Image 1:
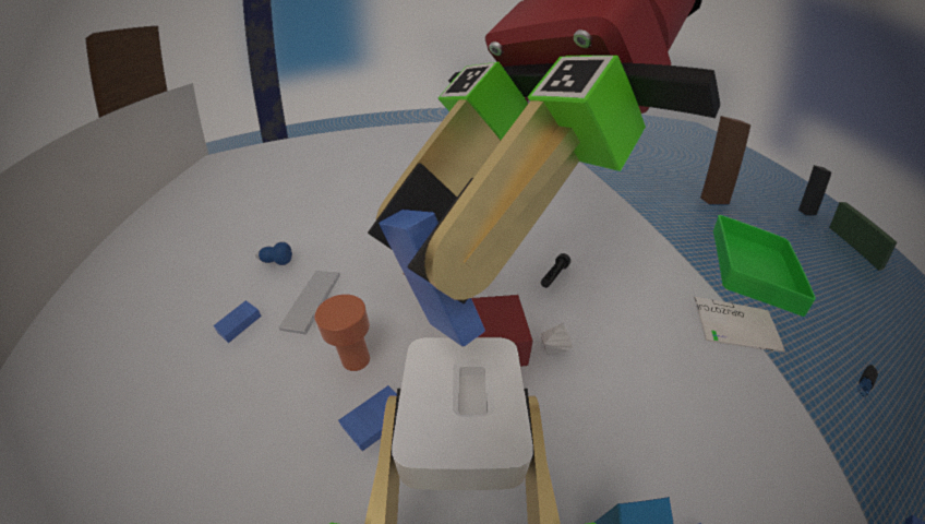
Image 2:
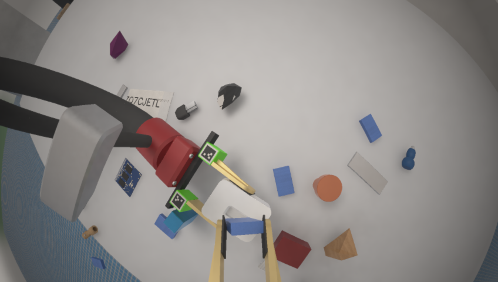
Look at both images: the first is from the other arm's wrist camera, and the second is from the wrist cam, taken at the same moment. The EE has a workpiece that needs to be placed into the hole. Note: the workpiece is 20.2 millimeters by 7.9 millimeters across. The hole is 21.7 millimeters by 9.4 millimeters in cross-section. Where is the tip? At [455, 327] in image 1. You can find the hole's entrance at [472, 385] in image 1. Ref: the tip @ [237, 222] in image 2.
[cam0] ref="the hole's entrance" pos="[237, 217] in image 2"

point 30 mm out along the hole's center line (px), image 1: [474, 316]
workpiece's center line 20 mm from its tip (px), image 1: [427, 268]
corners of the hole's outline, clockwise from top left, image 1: [459, 362], [485, 362], [488, 411], [458, 411]
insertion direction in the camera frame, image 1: [0.00, 0.87, 0.50]
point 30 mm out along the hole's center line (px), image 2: [233, 230]
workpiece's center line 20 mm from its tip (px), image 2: [242, 225]
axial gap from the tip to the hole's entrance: 0.027 m
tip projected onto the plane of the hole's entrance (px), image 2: [239, 212]
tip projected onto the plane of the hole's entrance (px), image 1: [456, 387]

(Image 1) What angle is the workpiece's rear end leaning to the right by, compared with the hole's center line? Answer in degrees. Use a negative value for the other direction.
-21

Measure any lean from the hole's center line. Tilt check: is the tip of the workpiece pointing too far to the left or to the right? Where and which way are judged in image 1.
right

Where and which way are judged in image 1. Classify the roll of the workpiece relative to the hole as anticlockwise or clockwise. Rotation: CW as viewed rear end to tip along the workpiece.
anticlockwise

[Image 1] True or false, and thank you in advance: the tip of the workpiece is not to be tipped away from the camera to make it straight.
False

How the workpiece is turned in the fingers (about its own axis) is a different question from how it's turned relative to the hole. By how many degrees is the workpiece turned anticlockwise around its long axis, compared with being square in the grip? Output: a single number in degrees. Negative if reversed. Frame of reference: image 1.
2

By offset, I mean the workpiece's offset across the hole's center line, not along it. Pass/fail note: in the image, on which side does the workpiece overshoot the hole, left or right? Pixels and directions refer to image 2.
Right

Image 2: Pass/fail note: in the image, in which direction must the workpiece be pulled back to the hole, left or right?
Left

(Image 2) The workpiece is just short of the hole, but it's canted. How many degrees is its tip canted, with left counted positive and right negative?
+11°

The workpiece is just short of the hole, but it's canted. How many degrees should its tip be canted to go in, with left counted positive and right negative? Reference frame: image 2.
-11°
